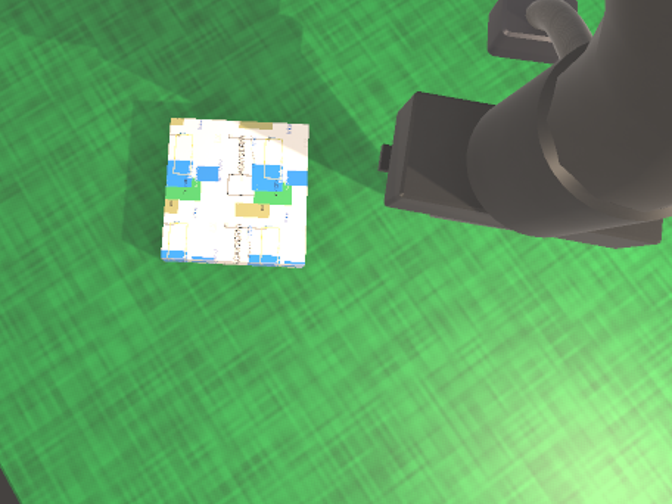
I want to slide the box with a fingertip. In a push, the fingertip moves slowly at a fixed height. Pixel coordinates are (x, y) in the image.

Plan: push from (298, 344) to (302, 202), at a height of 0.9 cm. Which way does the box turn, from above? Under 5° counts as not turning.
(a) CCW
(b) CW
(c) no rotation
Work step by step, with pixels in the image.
In the image, it goes mostly up.
The center of mass is at (236, 192).
The push's line passes right of the center of mass.
Pushing up, right of the center of mass, turns it counterclockwise.
Answer: a
